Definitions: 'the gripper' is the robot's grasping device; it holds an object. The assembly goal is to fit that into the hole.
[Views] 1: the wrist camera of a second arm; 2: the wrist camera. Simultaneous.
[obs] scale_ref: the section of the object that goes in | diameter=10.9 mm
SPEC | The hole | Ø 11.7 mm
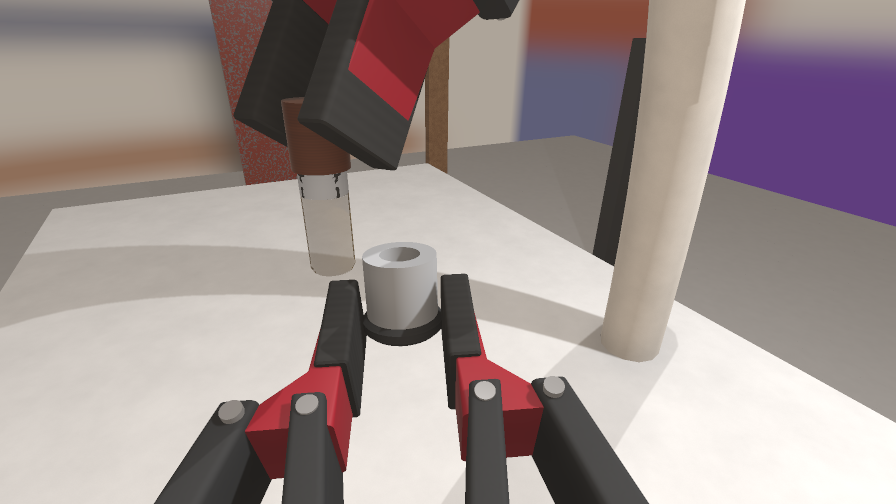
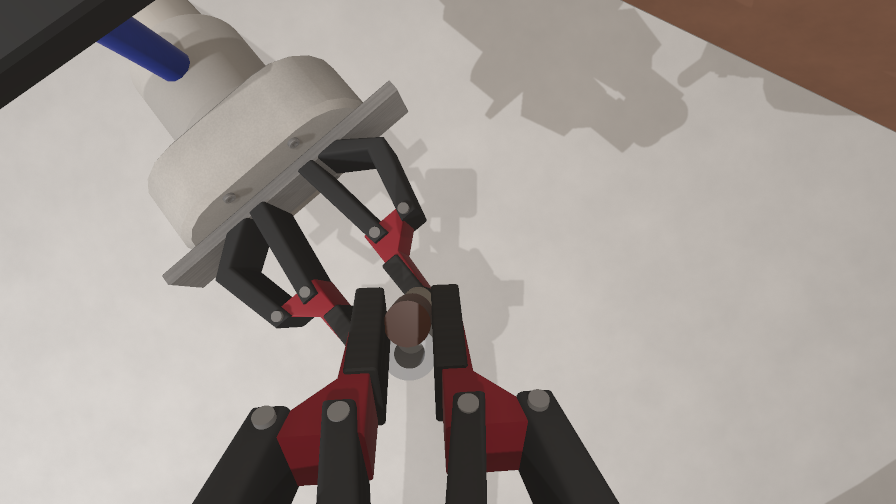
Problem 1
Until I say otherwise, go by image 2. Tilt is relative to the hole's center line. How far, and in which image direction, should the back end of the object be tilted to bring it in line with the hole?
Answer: 4° to the right
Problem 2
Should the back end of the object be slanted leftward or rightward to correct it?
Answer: It should be slanted rightward.
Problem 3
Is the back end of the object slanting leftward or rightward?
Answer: It slants leftward.
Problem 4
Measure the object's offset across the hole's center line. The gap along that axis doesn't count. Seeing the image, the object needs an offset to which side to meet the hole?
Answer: The left
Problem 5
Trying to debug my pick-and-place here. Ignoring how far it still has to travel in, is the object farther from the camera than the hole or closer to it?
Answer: Closer
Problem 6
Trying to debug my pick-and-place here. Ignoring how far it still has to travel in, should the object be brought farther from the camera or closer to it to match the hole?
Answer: Farther
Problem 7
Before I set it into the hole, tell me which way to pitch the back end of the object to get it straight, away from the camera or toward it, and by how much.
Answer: Away from the camera by 3°
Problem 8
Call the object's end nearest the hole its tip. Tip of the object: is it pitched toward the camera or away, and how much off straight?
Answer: Away, 3°
